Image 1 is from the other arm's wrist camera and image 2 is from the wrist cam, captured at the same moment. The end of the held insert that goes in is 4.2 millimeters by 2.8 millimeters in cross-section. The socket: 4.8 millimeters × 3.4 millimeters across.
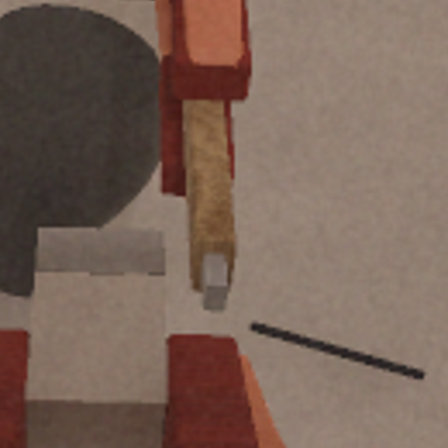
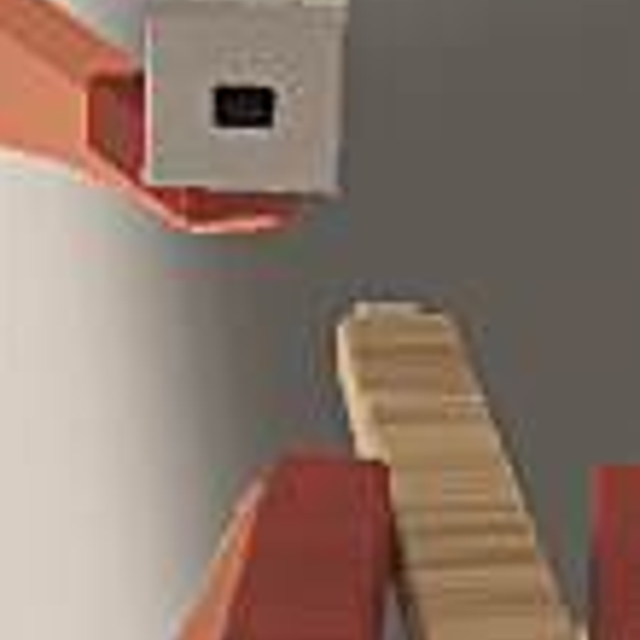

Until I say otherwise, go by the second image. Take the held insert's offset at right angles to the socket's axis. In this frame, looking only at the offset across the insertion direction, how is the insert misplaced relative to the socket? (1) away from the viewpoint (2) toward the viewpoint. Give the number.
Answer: 1
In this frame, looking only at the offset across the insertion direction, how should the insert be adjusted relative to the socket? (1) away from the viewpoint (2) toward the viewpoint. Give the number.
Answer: 2
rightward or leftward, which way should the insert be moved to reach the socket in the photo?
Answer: leftward
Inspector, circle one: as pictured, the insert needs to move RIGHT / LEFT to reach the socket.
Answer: Left
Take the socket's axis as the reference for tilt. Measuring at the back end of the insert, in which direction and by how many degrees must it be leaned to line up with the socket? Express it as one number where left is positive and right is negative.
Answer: +6°
